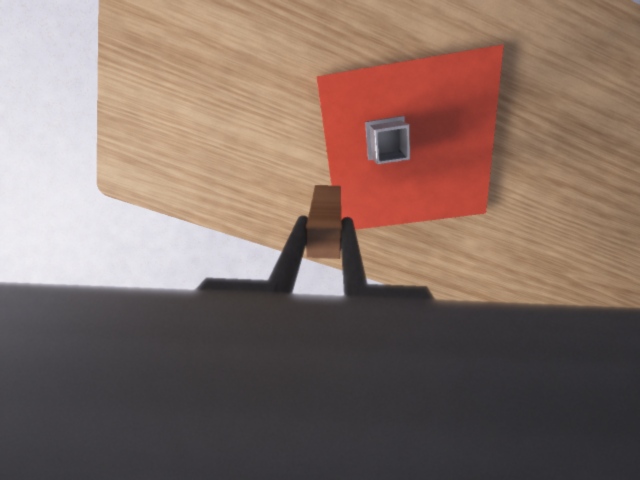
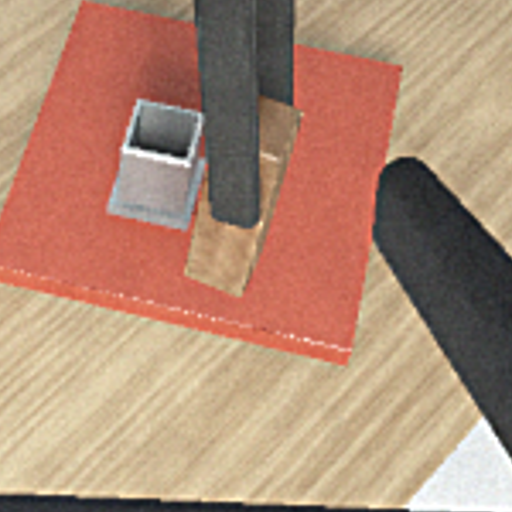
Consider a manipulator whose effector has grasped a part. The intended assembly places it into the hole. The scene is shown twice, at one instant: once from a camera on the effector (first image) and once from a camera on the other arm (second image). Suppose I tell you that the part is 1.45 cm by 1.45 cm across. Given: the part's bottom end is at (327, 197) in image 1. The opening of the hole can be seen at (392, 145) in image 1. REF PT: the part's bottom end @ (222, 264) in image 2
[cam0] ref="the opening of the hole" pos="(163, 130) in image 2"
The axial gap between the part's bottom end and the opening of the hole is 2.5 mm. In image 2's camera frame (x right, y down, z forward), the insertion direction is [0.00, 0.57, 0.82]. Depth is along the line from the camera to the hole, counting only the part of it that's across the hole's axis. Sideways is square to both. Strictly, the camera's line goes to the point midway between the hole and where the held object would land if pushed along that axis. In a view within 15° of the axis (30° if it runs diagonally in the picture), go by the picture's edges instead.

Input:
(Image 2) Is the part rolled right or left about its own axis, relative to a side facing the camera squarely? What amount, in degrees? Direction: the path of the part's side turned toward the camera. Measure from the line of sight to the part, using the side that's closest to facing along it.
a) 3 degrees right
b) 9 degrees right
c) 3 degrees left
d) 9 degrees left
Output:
d

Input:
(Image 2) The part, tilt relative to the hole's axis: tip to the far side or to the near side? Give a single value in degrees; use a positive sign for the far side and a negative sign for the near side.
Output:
2

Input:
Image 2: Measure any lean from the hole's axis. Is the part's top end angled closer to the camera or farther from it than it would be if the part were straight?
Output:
It's angled closer to the camera.

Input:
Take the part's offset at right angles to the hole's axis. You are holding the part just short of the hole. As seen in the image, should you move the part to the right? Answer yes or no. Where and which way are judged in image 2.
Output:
No

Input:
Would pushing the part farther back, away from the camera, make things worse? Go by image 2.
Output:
No

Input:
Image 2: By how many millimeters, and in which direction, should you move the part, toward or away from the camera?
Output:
40 mm away from the camera

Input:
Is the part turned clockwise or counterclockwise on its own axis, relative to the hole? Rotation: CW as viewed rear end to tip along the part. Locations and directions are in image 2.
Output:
Clockwise

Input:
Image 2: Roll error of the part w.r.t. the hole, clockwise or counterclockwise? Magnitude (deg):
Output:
Clockwise, 9 degrees
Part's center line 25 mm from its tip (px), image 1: (325, 215)
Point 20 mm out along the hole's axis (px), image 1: (400, 152)
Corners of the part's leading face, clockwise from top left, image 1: (315, 185), (339, 186), (338, 208), (315, 207)
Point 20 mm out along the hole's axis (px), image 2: (170, 77)
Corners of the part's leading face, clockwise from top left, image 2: (206, 232), (259, 253), (239, 297), (185, 275)
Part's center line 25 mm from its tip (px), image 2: (238, 203)
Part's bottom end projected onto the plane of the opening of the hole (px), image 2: (221, 269)
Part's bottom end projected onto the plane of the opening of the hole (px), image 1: (327, 195)

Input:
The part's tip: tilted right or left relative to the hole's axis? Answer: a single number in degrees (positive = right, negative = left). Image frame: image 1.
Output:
2

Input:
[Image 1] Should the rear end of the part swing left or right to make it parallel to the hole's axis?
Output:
Right
